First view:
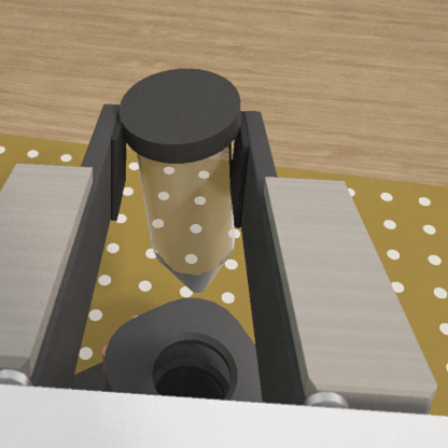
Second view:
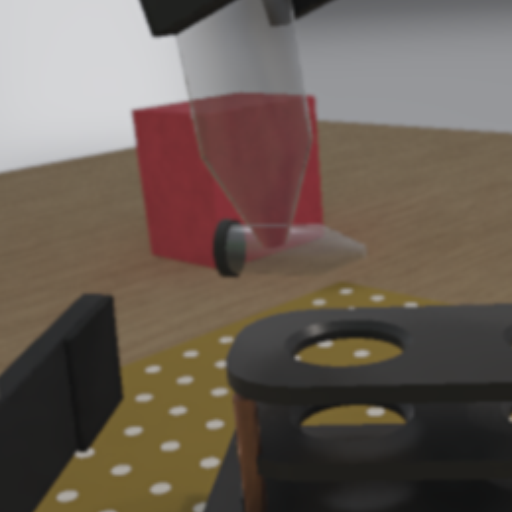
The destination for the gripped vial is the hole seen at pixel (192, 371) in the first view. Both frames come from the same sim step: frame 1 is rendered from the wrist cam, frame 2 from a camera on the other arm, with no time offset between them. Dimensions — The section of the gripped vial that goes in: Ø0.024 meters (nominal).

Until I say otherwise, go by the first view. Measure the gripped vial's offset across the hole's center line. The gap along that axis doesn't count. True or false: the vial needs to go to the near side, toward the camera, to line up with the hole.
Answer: True
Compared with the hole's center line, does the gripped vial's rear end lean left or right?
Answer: left
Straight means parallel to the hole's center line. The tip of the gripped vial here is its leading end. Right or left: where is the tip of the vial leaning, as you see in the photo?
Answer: right
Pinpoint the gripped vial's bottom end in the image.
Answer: (197, 284)
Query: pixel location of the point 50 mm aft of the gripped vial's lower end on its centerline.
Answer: (185, 170)
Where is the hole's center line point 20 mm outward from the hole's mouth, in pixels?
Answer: (195, 339)
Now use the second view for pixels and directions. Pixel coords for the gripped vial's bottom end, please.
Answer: (274, 243)
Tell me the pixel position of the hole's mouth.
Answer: (348, 341)
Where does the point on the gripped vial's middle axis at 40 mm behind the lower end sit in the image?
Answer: (240, 56)
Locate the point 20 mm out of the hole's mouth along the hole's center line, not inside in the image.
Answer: (343, 253)
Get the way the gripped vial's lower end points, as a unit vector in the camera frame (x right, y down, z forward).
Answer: [0.13, 0.85, 0.50]
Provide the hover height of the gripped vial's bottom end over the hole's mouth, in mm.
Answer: 20.1 mm
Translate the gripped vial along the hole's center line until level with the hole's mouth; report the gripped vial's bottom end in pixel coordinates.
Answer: (281, 327)
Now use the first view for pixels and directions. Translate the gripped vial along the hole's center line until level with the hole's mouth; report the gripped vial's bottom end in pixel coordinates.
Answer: (193, 319)
